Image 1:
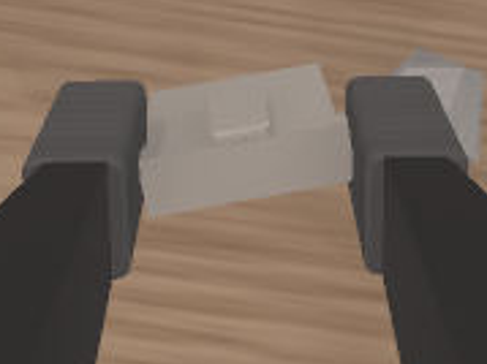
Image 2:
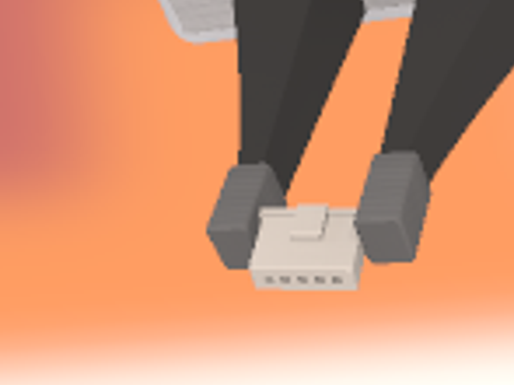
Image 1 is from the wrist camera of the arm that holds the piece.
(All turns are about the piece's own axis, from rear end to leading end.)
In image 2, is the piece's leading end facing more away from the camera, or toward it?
Toward
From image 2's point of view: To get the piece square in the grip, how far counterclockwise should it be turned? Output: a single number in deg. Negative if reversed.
8.0
